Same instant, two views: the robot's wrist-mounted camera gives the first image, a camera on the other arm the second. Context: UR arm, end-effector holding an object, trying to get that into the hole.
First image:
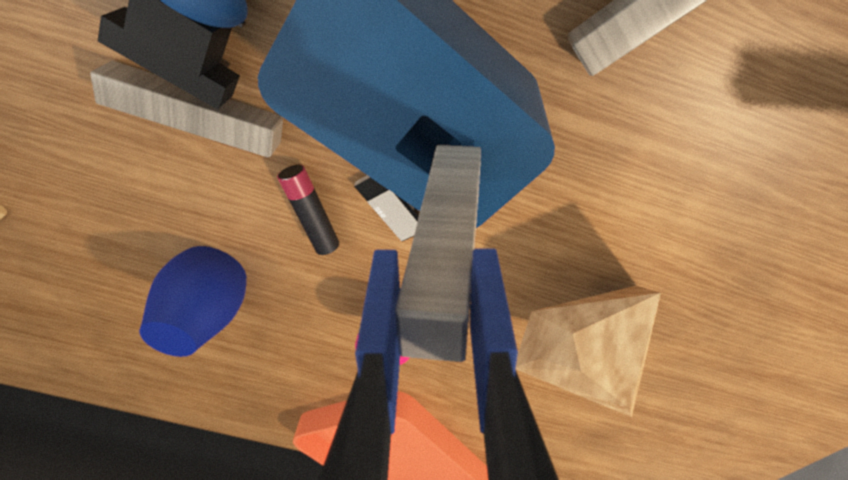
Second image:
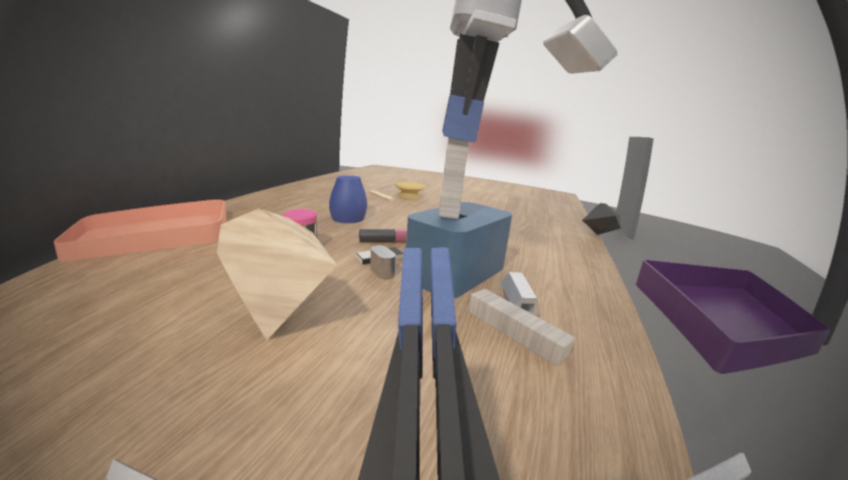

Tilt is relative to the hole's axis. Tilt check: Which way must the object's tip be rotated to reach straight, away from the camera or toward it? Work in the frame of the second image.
The tip must be rotated 2° away from the camera.
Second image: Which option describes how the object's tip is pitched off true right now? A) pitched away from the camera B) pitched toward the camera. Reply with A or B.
B
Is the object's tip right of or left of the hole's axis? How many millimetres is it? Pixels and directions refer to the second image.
5 mm left
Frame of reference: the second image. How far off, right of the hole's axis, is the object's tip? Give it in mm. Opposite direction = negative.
-5
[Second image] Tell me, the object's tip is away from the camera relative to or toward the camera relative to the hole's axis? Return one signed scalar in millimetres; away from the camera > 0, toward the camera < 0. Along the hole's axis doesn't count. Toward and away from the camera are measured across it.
-11
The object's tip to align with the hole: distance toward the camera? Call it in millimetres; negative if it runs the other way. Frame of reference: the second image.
-11
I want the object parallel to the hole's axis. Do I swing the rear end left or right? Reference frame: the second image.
left
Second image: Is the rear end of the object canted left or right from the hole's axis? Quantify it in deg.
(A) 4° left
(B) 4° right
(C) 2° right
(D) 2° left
C
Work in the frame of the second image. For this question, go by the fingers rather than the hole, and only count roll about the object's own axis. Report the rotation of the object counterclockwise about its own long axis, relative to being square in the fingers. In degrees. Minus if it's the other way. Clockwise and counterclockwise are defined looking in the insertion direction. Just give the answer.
0
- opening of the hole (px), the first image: (428, 146)
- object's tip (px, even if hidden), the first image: (458, 164)
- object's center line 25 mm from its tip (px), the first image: (452, 203)
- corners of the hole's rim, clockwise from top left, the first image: (423, 112), (463, 144), (432, 176), (393, 148)
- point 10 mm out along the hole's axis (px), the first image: (425, 161)
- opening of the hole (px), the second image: (454, 215)
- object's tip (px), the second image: (448, 216)
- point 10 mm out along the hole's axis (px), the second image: (455, 203)
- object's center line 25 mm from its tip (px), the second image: (452, 185)
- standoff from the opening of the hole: 2 mm
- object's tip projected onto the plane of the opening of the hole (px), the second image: (447, 218)
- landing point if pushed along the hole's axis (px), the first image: (458, 162)
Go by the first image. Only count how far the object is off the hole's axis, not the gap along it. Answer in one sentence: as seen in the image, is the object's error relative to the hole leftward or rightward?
Its error is rightward.
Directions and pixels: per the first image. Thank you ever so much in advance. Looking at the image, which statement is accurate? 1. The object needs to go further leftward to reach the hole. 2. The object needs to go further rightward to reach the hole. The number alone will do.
1
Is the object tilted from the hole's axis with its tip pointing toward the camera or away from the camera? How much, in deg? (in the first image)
2° away
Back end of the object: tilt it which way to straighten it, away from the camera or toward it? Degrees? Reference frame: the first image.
Away from the camera, 2°
